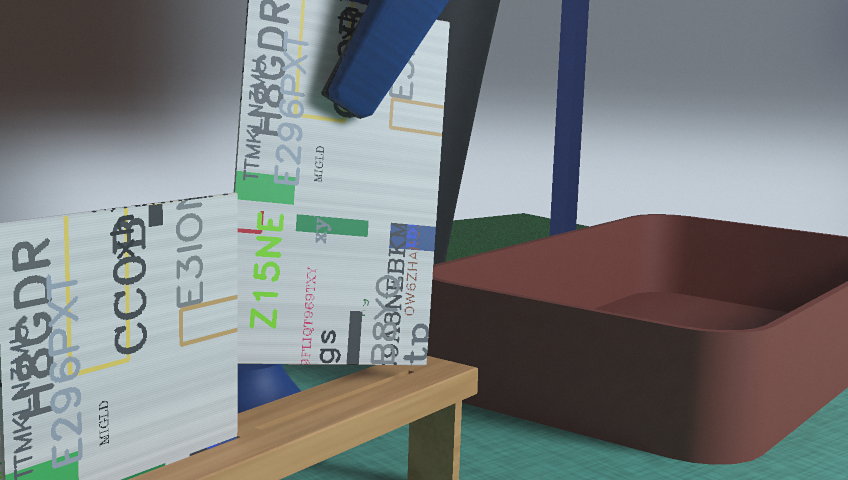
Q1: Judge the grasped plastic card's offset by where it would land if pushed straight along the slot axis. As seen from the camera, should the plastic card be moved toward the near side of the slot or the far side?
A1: near
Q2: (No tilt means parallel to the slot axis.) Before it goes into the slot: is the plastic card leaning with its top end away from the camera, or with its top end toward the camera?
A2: away
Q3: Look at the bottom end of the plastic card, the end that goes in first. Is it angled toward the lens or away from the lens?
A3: toward
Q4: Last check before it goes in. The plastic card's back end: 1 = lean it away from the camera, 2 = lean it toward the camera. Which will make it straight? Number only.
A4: 2
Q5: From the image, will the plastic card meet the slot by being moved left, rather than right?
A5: No
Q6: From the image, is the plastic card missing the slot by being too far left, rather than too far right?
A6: Yes
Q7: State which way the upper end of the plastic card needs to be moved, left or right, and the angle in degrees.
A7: Left, 3 degrees
